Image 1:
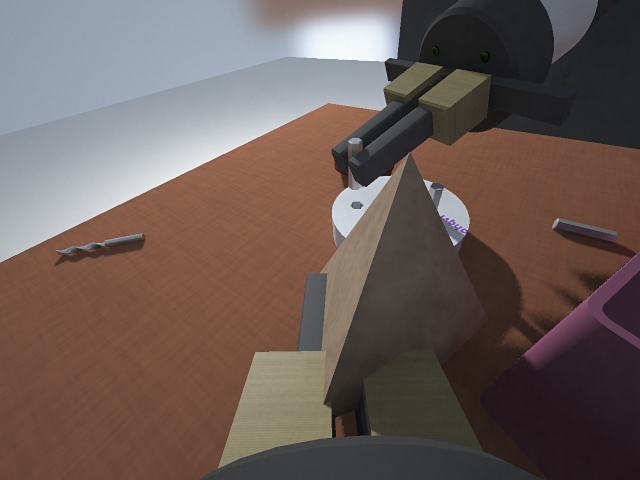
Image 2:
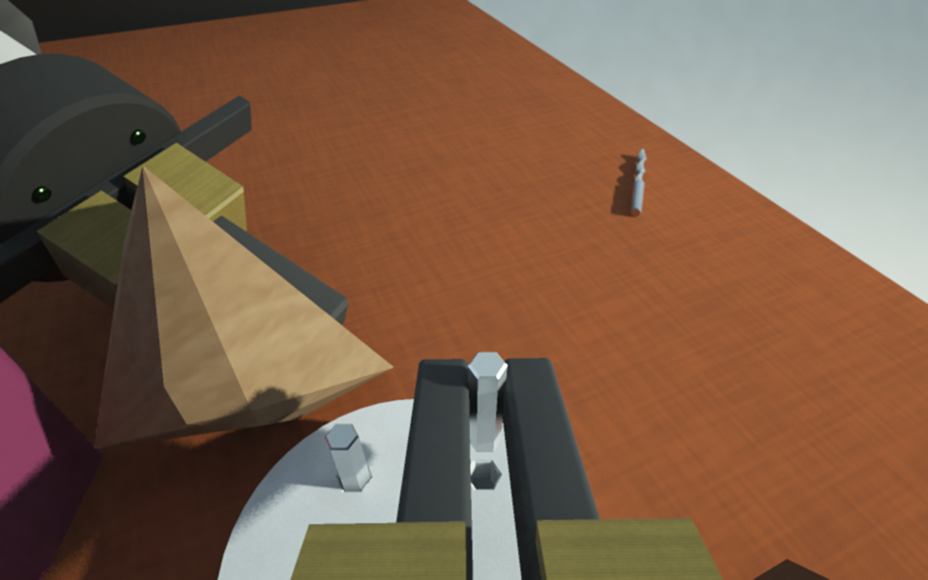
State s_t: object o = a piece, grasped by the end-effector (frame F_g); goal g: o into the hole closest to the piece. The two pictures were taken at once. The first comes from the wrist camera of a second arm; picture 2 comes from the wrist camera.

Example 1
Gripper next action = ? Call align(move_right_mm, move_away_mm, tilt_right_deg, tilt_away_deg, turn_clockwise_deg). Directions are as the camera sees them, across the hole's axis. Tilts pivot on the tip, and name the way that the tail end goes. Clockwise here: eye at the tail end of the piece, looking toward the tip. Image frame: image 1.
align(1.3, 1.0, 0, 0, 0)
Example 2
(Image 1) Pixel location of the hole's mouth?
(357, 205)
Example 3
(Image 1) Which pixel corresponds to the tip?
(355, 187)
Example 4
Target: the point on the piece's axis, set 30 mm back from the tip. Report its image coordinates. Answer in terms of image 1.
(355, 141)
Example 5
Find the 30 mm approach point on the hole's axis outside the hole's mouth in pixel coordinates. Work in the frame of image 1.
(357, 164)
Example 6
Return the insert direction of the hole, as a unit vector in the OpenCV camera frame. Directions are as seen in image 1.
[0.07, 0.71, 0.70]
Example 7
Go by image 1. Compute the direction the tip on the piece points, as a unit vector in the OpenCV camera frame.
[0.07, 0.71, 0.70]
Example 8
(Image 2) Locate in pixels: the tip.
(484, 440)
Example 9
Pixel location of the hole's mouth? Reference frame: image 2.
(483, 474)
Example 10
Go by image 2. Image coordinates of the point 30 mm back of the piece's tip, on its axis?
(487, 365)
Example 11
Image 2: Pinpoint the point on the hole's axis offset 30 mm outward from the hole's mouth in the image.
(486, 412)
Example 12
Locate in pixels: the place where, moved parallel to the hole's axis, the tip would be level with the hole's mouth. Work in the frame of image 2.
(483, 469)
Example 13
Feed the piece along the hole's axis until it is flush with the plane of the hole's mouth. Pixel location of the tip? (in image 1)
(355, 206)
